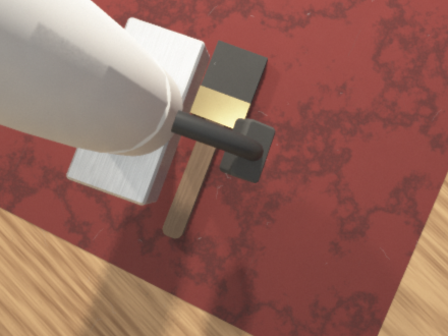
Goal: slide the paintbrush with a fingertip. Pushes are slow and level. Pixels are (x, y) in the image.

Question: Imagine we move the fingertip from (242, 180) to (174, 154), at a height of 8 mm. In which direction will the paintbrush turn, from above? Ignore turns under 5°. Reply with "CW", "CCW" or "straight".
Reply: CW
